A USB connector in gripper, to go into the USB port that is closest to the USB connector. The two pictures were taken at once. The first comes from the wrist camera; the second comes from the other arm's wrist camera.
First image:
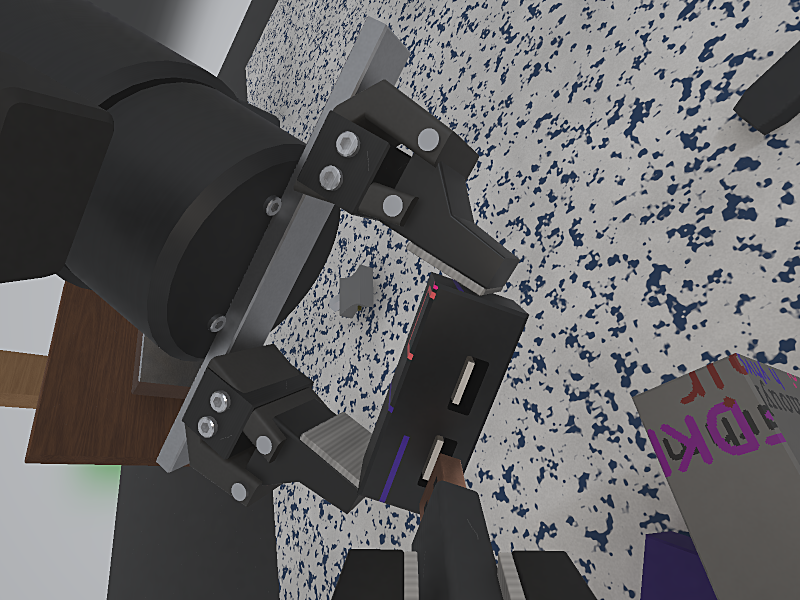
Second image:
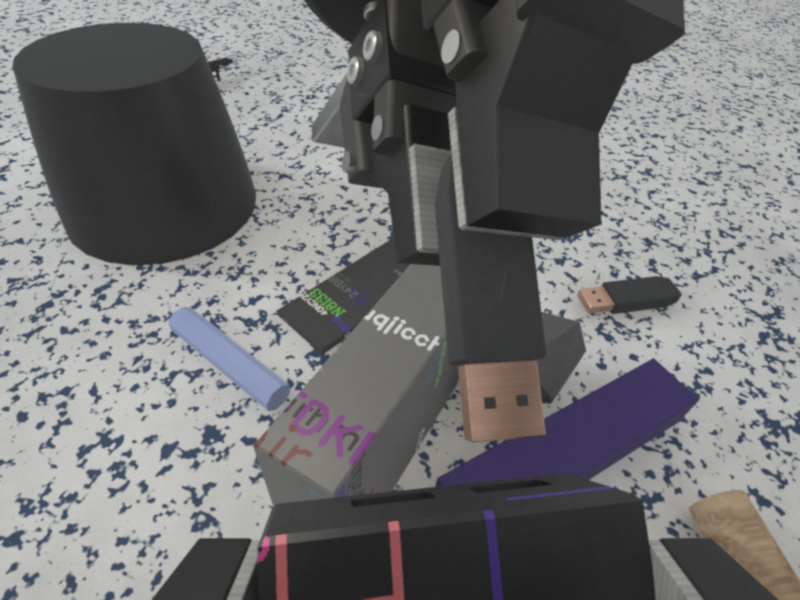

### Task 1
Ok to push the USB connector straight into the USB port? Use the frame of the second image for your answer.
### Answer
Yes. It's lined up and straight, so push it straight in.
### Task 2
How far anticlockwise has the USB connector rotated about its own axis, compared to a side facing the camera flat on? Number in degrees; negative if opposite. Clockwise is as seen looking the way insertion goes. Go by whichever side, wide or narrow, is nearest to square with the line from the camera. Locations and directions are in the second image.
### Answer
+20.7
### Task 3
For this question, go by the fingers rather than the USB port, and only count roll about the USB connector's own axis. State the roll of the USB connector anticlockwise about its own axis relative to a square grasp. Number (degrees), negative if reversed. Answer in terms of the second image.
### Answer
-19.0
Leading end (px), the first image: (439,481)
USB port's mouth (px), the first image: (437,463)
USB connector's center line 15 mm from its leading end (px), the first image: (445,530)
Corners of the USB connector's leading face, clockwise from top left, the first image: (439,452), (460,459), (439,510), (418,504)
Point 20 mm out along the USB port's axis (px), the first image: (444,522)
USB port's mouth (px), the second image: (510,486)
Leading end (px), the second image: (504,438)
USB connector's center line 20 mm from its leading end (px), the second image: (491,313)
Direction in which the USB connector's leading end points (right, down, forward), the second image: [0.07, 0.98, -0.18]
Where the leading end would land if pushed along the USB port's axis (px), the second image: (509,486)
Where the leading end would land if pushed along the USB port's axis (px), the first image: (437,463)
